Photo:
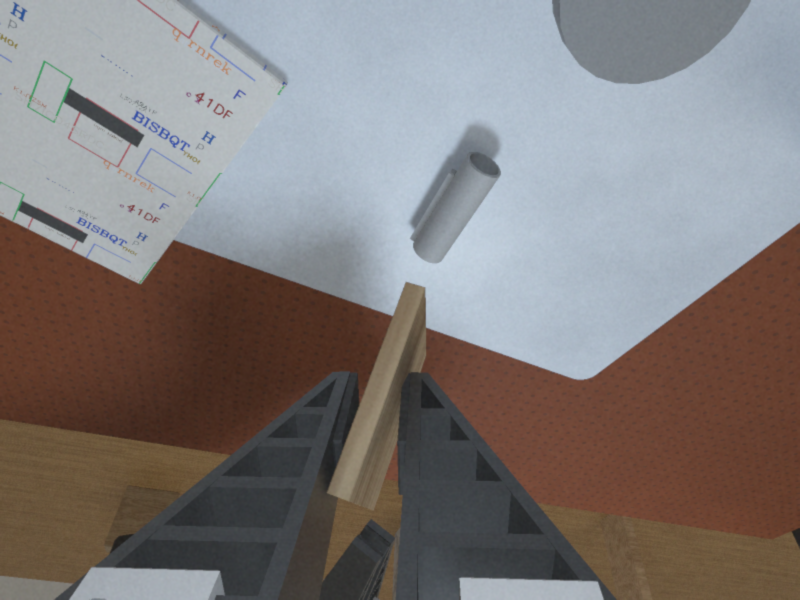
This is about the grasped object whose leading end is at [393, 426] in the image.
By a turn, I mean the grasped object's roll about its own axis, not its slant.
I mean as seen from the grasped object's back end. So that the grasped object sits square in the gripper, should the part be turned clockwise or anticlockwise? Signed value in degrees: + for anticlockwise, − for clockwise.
17.8
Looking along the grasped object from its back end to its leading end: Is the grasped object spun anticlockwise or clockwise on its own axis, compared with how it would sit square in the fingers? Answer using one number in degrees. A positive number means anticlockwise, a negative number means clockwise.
-17.8
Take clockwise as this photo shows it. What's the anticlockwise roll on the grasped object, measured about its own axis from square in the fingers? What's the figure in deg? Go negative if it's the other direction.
-17.8
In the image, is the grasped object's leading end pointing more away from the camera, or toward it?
away
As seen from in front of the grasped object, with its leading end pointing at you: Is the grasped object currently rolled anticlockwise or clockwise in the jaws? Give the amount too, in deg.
anticlockwise, 17.8°
